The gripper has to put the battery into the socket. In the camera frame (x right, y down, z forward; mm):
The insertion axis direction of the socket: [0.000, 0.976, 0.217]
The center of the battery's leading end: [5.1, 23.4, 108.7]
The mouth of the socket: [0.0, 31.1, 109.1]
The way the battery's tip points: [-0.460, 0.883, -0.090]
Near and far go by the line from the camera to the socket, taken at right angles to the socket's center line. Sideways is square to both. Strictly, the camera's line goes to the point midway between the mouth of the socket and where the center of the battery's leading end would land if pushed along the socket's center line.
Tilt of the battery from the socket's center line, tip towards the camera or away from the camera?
Towards

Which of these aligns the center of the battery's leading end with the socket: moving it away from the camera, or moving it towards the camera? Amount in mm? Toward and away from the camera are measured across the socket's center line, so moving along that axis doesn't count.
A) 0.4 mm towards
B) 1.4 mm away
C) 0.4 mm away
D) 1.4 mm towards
D

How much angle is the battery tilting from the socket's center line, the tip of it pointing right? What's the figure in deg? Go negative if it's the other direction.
-26.9

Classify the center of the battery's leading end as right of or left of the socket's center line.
Right
